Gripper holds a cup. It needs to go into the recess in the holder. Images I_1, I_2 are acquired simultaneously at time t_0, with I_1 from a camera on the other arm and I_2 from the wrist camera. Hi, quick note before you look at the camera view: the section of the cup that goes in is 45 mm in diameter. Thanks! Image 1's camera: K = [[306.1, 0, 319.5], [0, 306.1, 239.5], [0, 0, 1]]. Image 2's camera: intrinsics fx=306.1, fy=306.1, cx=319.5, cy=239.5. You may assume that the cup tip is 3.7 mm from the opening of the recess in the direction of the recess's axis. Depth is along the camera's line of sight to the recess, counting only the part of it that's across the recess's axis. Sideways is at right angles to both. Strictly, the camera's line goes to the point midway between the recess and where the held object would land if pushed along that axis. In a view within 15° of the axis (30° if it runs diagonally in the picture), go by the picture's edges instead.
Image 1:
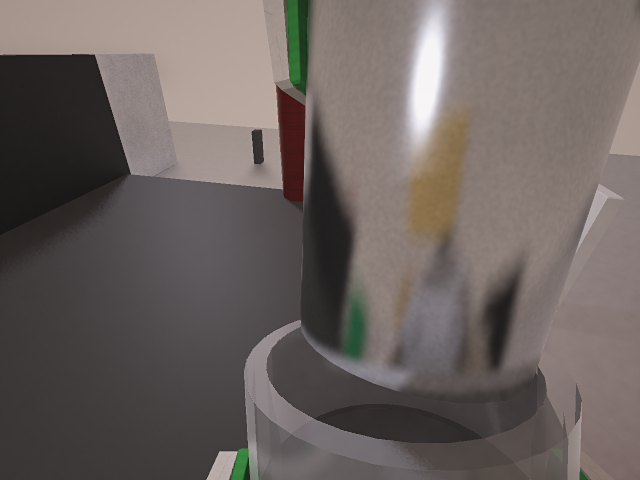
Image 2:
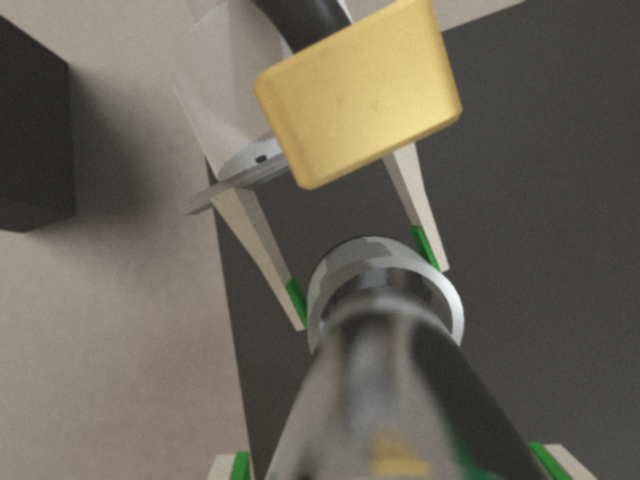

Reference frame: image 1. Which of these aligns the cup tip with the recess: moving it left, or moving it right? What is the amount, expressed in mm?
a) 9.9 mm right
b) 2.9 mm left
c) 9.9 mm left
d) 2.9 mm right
b

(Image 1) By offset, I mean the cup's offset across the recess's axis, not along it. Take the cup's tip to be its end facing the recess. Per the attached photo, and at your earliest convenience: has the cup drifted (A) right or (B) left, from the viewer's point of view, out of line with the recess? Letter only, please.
A

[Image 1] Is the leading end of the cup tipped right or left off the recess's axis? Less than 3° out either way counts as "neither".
left

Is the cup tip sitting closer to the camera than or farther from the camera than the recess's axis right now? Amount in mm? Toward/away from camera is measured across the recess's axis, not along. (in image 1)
farther, 1.5 mm

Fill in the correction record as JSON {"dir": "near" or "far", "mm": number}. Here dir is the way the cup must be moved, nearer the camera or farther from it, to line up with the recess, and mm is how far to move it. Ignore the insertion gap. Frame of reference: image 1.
{"dir": "near", "mm": 1.5}

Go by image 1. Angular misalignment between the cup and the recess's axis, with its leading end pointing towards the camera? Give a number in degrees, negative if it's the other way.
-1
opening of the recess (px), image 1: (392, 351)
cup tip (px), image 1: (405, 332)
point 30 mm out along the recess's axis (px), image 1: (389, 208)
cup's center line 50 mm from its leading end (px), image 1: (444, 84)
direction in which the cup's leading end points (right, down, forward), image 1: [-0.11, 0.98, 0.13]
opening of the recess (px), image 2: (386, 331)
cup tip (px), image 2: (381, 341)
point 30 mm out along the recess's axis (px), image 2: (411, 385)
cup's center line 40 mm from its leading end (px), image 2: (392, 432)
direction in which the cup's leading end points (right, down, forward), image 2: [0.12, -0.25, 0.96]
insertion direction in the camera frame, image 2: [-0.04, -0.24, 0.97]
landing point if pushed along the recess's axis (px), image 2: (379, 336)
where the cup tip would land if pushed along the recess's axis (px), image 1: (406, 349)

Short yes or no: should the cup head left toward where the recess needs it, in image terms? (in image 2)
No

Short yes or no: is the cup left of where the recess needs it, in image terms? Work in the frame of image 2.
Yes
